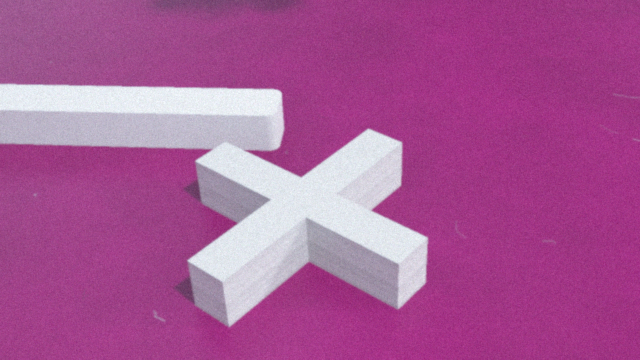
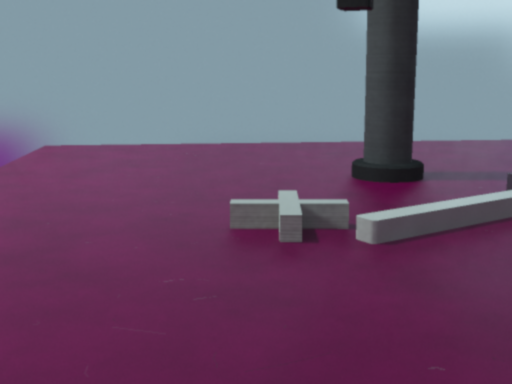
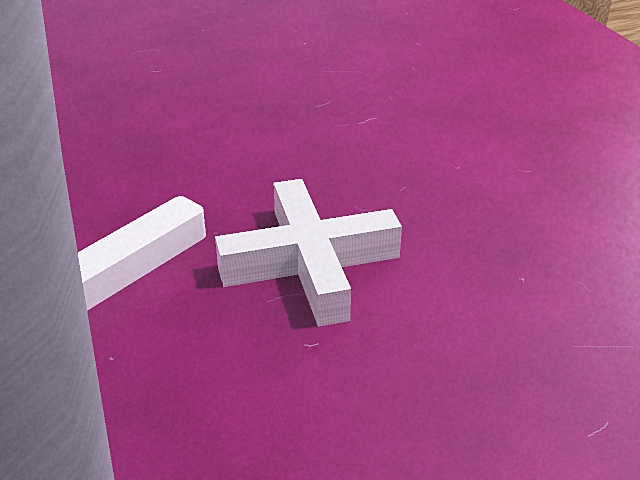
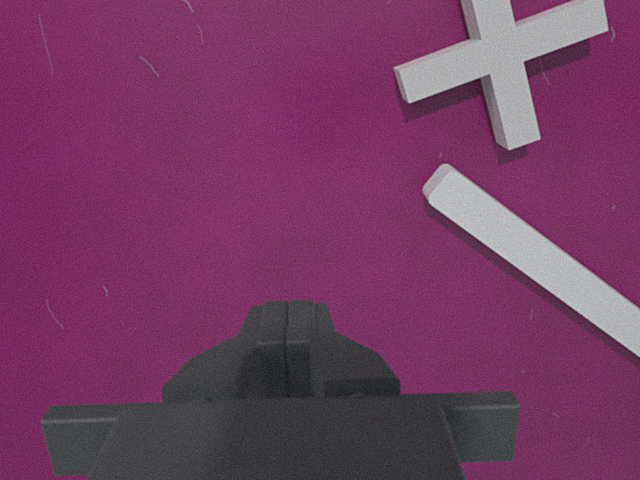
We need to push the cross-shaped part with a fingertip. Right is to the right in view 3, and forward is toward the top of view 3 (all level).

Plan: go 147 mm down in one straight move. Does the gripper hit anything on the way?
No.
